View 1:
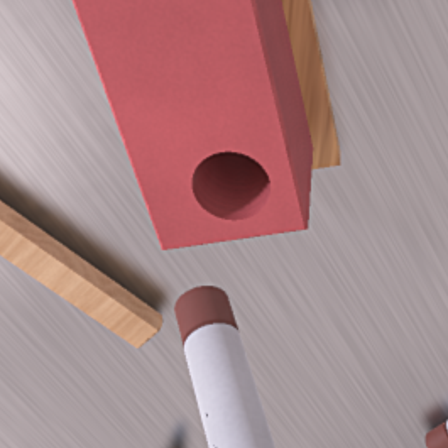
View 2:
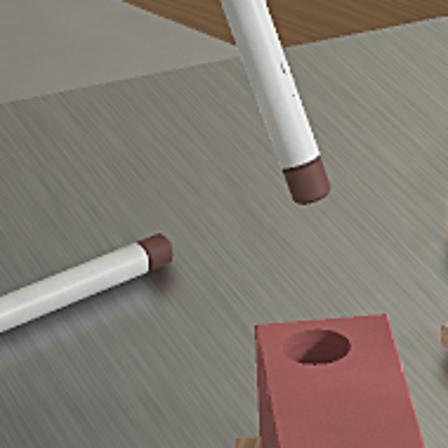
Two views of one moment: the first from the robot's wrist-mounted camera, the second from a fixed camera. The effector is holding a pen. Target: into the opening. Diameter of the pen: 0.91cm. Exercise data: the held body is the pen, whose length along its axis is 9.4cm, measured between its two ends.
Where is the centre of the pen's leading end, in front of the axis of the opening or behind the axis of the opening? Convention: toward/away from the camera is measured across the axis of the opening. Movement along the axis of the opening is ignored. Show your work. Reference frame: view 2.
View 2: leading end at [313, 198], opening at [316, 346]
View 1: leading end at [200, 300], opening at [231, 186]
Let g be the gap along the axis, d the offset away from view 2's camera, and s the offset to the right in view 2
s ≈ 0.5 mm
In view 2 it looks 33.4 mm out along the axis: 0.86 g + 0.51 d = 33.4
In view 1 it looks 19.4 mm out along the axis: 0.52 g + 0.81 d + 0.27 s = 19.4
Solving: g = 39.9 mm, d = -1.9 mm
=> In front
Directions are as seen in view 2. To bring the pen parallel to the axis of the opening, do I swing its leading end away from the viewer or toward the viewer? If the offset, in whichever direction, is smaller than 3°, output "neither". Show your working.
If it were straight, the pen would be seen about 63° from end-on
It's seen about 75° from end-on
Its tail end leans 75 - 63 = 12° away from the viewer, so its leading end points toward the viewer
=> Away
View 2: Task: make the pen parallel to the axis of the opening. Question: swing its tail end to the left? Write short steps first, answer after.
Leading end at [313, 198]
30 mm back along its center line: [269, 74]
If it were straight, that would be at [309, 75]
The difference has a component of 40.8 px to the left
At about 4.56 px/mm, that's 40.8 / 4.56 = 8.9 mm
Its tail end leans asin(8.9 / 30) = 17° that way, so its leading end points to the right
=> No
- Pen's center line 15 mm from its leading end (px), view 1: [220, 370]
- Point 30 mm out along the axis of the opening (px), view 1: [213, 274]
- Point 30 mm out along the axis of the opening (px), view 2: [312, 233]
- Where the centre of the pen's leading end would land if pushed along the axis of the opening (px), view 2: [318, 351]
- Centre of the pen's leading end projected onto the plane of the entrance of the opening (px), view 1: [226, 177]
